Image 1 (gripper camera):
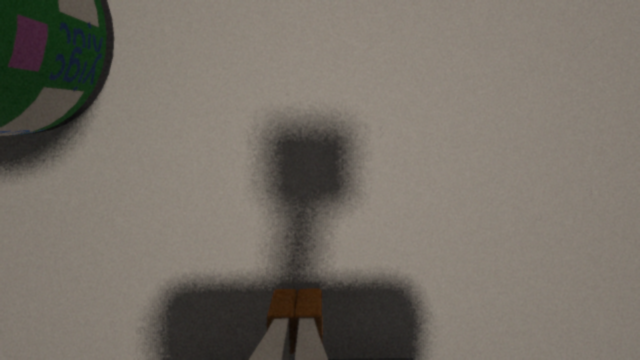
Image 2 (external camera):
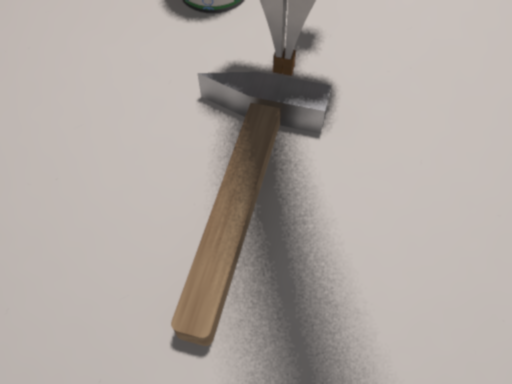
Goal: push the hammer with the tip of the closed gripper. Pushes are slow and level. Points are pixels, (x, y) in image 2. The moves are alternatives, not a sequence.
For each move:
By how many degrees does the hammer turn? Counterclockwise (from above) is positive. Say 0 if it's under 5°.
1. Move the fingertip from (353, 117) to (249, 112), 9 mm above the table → 0
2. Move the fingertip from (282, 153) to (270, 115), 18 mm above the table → -17
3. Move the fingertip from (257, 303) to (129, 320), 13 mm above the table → -17
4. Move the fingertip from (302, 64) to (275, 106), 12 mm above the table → 0
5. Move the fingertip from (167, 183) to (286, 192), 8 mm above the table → 35
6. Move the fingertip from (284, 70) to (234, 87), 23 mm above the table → 18
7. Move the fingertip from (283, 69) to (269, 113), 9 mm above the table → 0
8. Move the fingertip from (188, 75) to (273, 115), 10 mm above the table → 24
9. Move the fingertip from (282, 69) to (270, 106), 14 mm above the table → 0
